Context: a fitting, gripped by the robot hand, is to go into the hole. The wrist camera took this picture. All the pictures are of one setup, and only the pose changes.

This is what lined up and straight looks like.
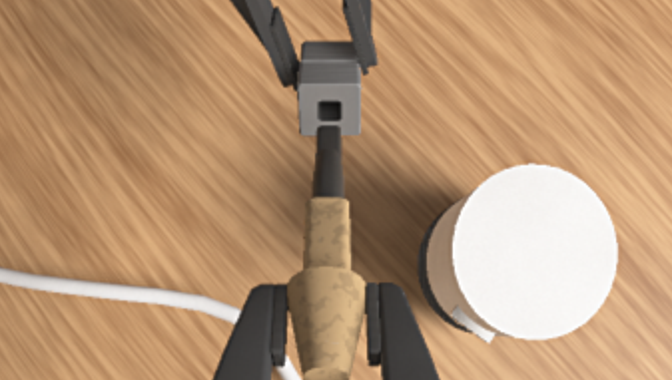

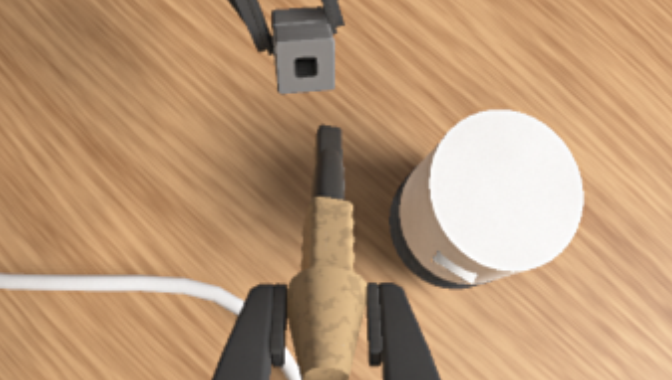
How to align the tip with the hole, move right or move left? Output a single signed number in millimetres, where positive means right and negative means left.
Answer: -2
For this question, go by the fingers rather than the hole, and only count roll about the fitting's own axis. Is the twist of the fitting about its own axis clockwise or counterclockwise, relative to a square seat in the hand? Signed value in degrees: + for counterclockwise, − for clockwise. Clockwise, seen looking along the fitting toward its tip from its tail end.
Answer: -13
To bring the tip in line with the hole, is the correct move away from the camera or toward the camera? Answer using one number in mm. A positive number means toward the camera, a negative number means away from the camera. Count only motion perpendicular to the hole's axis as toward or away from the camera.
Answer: +5
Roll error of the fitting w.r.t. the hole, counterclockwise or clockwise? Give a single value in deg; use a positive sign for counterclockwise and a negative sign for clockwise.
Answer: -13
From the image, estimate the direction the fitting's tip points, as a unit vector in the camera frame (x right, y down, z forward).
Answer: [-0.03, -0.60, 0.80]

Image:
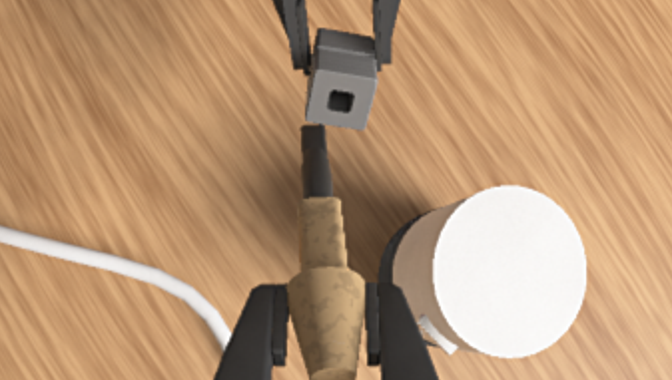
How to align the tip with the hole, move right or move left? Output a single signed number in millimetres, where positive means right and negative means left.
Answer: +6
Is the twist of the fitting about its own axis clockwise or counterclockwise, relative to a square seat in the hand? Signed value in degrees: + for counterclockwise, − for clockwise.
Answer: 0
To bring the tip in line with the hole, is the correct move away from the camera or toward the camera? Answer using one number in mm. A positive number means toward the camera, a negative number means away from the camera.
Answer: +3
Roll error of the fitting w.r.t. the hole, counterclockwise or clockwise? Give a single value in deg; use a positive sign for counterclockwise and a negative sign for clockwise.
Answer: +12
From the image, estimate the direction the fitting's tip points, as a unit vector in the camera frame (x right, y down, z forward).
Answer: [-0.10, -0.60, 0.79]

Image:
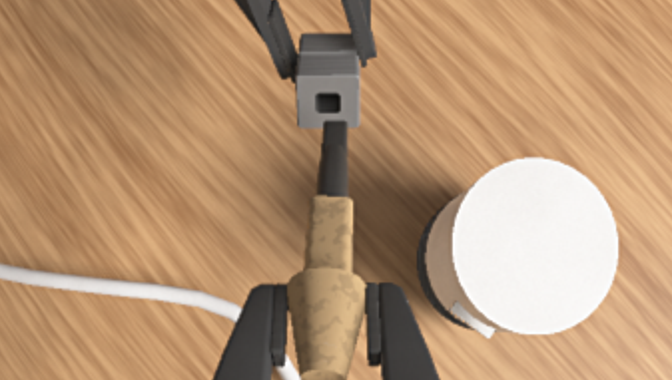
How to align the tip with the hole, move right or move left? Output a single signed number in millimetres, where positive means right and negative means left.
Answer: -2
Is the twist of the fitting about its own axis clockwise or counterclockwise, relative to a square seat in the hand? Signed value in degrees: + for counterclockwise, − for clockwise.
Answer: 0
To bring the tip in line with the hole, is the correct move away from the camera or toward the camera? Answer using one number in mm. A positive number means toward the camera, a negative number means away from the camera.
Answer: +1
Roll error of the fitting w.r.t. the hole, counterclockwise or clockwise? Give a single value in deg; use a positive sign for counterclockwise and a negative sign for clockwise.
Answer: 0
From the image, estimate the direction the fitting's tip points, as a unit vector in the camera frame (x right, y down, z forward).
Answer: [0.01, -0.62, 0.78]
